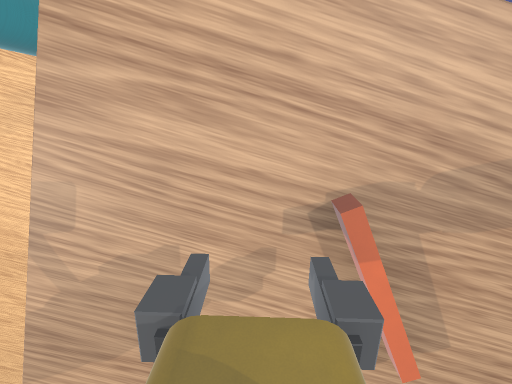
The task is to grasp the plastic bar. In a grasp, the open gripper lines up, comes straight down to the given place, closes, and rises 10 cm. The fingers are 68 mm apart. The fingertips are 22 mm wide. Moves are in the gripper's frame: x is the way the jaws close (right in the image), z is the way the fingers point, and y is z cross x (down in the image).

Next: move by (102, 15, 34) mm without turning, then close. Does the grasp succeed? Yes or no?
Yes

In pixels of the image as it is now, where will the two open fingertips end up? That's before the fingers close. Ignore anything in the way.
(343, 263) and (427, 266)

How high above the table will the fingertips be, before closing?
13 mm

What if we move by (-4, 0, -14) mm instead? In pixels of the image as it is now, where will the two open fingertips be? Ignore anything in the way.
(199, 279) and (307, 282)

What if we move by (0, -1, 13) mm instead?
(212, 256) and (306, 259)

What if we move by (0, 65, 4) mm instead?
(213, 337) and (302, 340)
